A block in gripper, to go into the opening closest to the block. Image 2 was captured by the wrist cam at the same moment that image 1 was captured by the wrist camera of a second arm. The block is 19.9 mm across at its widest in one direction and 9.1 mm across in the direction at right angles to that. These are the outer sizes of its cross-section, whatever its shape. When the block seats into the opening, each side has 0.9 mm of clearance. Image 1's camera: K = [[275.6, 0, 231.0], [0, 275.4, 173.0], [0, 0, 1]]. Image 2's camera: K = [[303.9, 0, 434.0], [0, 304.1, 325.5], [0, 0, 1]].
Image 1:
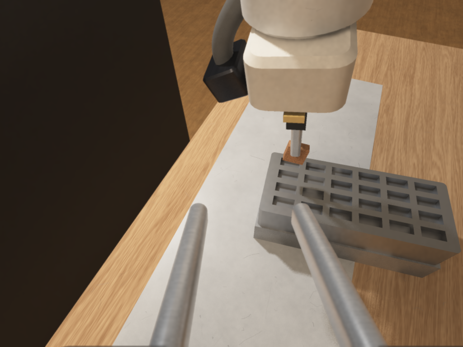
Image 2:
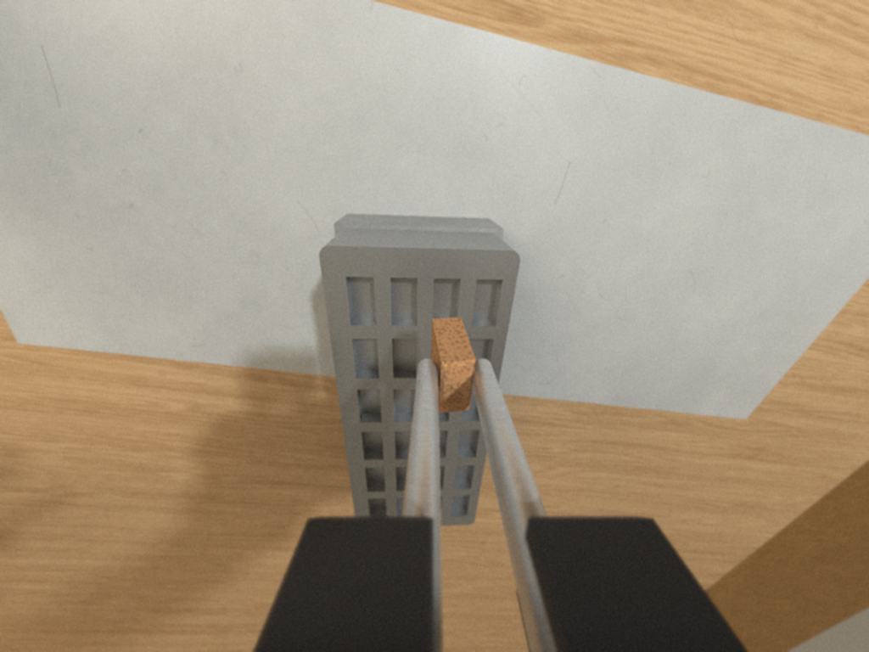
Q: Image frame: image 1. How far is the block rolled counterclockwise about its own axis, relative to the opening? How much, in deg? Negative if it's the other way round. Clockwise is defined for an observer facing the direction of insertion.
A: 2
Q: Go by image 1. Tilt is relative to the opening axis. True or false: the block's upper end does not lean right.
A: false
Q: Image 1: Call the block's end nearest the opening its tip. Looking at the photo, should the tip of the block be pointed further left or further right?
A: It should be pointed further right.
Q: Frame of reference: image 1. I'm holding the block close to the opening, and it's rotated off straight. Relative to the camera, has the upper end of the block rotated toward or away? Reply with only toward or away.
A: away
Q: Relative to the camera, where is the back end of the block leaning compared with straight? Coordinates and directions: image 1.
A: Away from the camera
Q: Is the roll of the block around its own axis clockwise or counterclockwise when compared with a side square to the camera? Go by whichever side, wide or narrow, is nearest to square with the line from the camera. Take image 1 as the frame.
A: Counterclockwise
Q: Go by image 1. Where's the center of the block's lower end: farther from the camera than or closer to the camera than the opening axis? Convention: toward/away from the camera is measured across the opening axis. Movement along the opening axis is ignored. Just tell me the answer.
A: Closer
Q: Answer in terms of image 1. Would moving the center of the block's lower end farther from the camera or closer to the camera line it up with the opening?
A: Farther
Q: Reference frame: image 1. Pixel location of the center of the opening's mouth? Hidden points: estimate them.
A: (288, 175)
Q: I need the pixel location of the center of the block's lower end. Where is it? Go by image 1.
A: (292, 159)
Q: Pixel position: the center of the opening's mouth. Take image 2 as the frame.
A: (445, 303)
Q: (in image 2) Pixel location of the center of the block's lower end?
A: (444, 341)
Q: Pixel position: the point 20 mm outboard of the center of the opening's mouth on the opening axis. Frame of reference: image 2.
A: (450, 325)
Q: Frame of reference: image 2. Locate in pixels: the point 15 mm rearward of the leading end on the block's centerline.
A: (452, 373)
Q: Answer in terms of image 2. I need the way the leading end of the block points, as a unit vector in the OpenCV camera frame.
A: [-0.13, -0.59, 0.80]
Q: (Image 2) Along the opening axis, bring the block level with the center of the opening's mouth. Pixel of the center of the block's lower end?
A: (438, 303)
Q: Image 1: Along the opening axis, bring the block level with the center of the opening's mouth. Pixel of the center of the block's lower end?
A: (288, 177)
